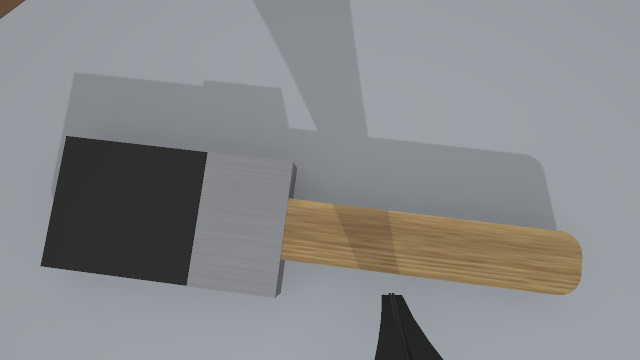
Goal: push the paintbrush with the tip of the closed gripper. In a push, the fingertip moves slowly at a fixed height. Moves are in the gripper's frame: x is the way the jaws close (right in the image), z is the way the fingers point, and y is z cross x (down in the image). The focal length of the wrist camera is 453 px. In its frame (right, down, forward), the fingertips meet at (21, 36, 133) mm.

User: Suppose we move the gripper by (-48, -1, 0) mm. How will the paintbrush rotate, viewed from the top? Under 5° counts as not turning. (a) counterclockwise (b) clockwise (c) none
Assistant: b
